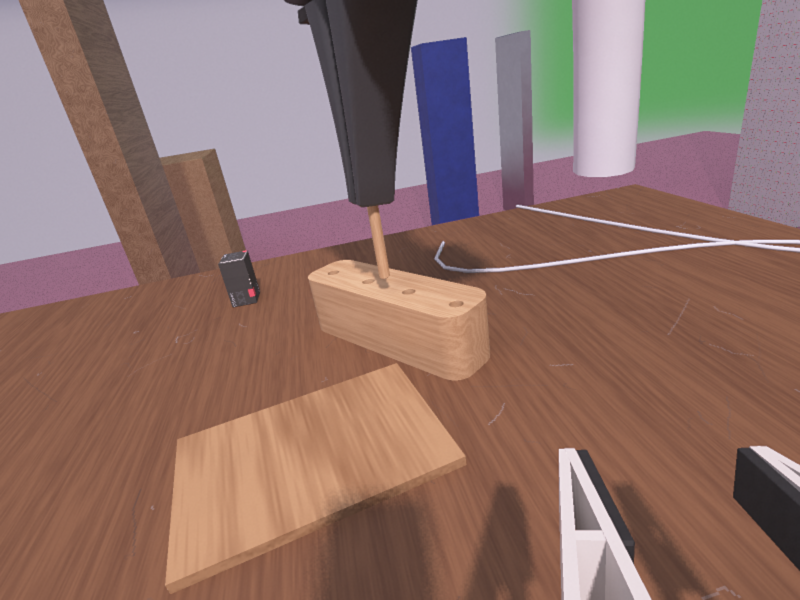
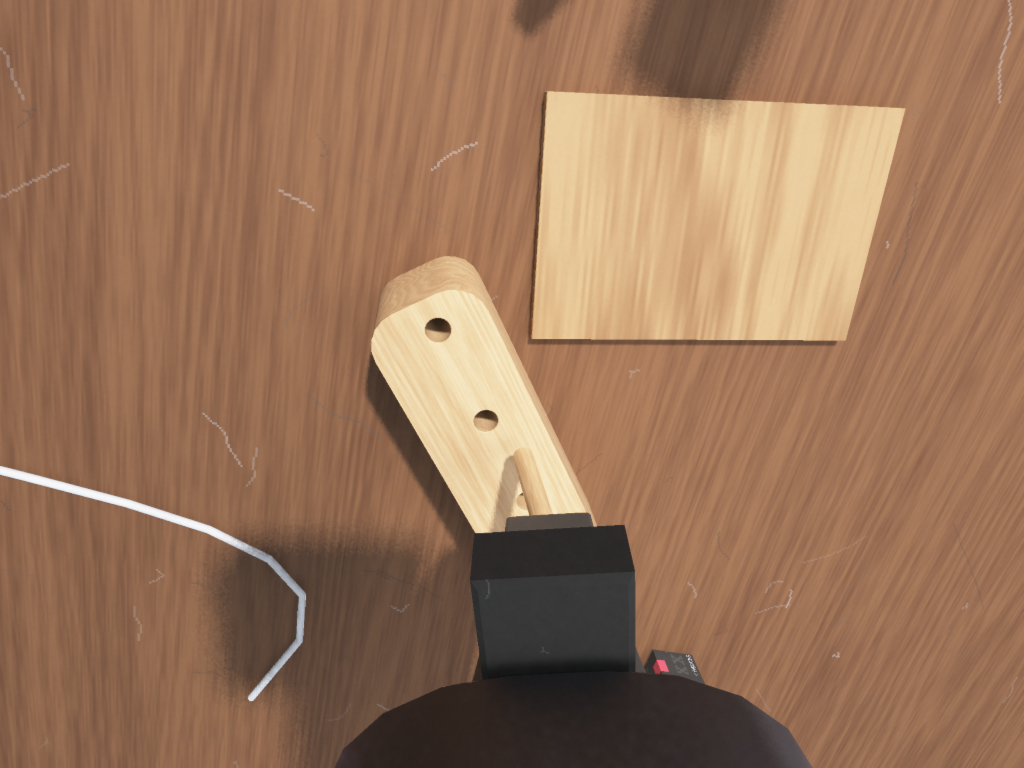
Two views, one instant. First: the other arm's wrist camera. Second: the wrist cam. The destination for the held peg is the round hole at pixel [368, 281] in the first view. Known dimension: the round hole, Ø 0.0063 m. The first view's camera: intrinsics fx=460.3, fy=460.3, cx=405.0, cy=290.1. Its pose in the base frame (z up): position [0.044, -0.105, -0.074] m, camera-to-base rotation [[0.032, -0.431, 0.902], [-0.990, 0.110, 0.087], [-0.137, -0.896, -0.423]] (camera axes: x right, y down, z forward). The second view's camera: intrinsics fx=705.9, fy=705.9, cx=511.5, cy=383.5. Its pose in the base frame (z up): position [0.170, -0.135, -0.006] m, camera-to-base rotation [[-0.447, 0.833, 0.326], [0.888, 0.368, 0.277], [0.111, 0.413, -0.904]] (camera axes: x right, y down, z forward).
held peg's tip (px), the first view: (384, 276)
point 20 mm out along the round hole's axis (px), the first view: (361, 244)
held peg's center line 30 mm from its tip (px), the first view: (374, 216)
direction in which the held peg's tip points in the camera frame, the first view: [0.13, 0.87, 0.47]
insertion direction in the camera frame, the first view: [0.14, 0.90, 0.42]
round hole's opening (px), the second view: (528, 501)
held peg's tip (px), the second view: (522, 455)
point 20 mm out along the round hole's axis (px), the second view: (538, 546)
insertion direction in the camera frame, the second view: [-0.11, -0.41, 0.90]
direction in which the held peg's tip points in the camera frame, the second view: [-0.13, -0.37, 0.92]
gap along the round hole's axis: 8 mm
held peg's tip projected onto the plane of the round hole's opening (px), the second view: (518, 439)
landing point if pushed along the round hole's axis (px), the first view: (387, 292)

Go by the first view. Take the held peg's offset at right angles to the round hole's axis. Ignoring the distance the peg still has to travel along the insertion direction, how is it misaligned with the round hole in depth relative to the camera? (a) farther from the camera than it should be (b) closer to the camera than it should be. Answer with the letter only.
b

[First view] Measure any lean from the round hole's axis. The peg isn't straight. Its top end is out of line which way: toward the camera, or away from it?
toward

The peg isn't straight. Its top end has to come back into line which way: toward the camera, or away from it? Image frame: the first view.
away

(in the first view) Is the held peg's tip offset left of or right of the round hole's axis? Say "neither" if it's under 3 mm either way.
right

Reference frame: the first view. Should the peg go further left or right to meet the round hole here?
left

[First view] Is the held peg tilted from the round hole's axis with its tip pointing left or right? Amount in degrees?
0°
